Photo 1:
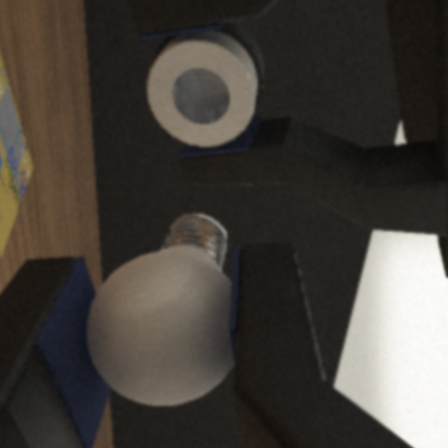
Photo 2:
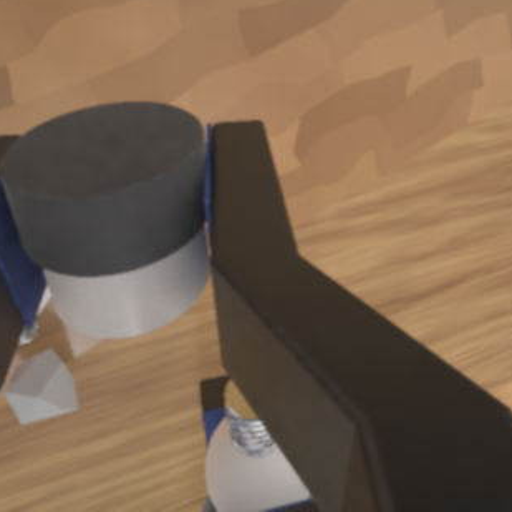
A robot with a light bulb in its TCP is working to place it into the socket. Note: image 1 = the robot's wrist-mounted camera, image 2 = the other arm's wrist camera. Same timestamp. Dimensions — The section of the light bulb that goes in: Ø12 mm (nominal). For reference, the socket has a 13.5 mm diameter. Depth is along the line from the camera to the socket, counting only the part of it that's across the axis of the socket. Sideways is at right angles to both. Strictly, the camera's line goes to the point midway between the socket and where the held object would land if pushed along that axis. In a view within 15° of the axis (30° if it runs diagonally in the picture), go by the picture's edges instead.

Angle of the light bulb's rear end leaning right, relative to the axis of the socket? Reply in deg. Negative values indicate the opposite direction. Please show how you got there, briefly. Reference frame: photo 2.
Leading end at (254, 391)
30 mm back along its center line: (259, 473)
If it were straight, that would be at (261, 479)
The difference has a component of 0.3 px left
At about 4.46 px/mm, that's 0.3 / 4.46 = 0.1 mm
Its rear end leans asin(0.1 / 30) = 0° that way
Final answer: 0
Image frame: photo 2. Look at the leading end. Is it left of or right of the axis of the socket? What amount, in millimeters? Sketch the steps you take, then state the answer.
Leading end at (254, 391), socket at (134, 276)
Gap along the axis ≈ 33.2 mm
Pushed straight in, it lands at (243, 263)
Its miss has a component of 110.0 px right
Scale that way ≈ 6.05 px/mm
Offset = 110.0 / 6.05 = 18.2 mm
Final answer: right, 18.2 mm
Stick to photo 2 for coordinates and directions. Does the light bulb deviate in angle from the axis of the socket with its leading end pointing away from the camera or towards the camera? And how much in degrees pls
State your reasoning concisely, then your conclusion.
Leading end at (254, 391)
30 mm back along its center line: (259, 473)
If it were straight, that would be at (261, 479)
The difference has a component of 6.3 px away from the camera
At about 4.76 px/mm, that's 6.3 / 4.76 = 1.3 mm
Its rear end leans asin(1.3 / 30) = 2° that way, so its leading end points towards the camera
Final answer: towards, 2°
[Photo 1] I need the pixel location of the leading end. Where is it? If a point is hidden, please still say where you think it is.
(198, 237)
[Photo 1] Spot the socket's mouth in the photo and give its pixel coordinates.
(201, 97)
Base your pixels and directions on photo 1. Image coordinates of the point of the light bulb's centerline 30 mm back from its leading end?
(163, 342)
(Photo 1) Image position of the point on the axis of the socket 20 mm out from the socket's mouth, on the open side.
(188, 127)
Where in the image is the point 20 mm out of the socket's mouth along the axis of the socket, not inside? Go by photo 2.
(151, 359)
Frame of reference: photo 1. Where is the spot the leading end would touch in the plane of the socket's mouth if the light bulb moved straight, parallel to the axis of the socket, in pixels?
(216, 167)
